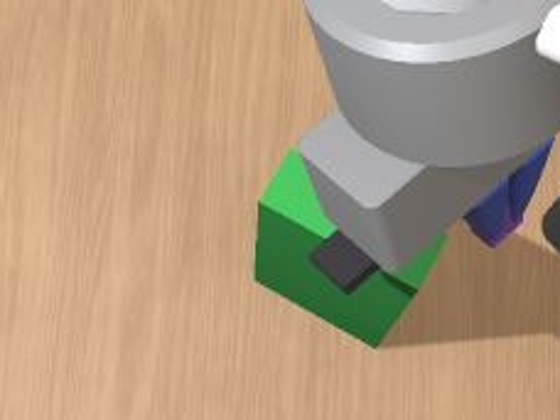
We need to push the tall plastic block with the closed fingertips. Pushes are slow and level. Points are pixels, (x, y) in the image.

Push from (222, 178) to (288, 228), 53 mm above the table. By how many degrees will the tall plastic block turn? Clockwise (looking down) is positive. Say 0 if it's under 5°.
0

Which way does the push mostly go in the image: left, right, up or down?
right
